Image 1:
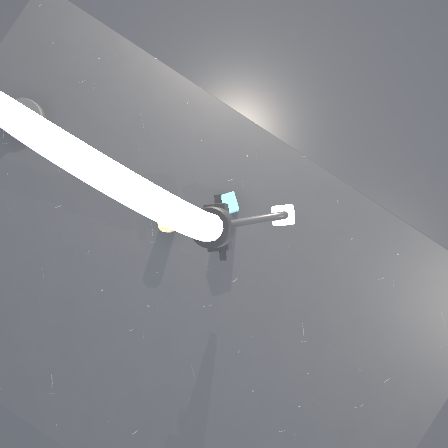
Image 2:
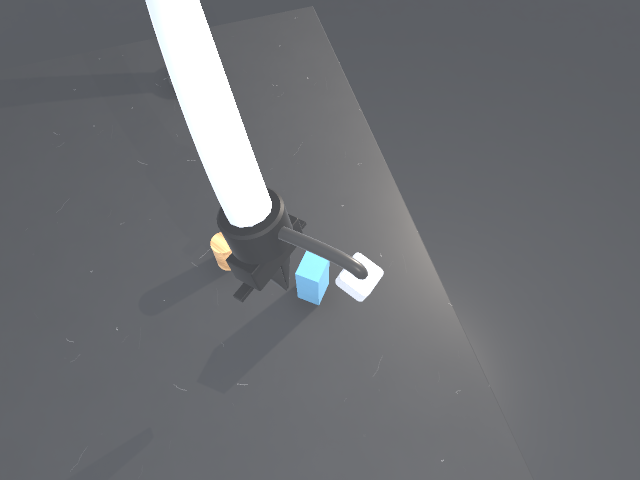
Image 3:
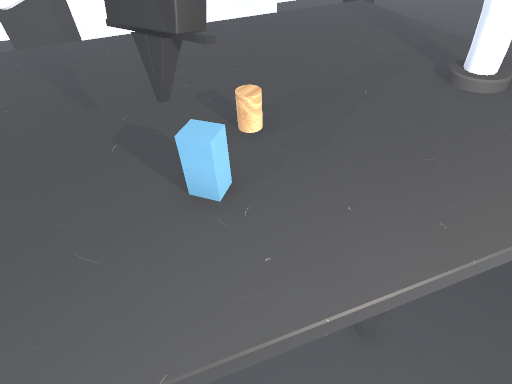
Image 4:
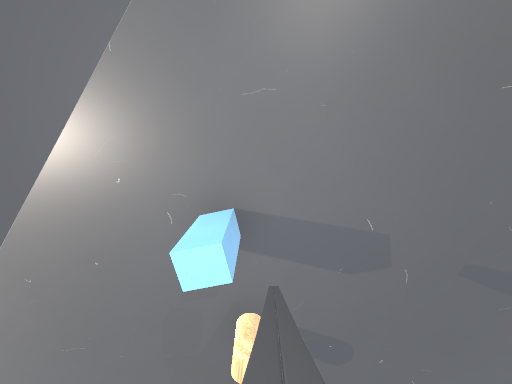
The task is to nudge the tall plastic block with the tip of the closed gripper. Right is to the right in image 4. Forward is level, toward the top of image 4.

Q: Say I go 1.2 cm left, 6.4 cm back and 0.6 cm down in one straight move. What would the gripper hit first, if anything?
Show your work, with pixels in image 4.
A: Path of the gripper's tip: [273, 291] to [255, 357]
Height above the table: 9.1 cm to 8.5 cm
Nothing is in the way.
Answer: Nothing
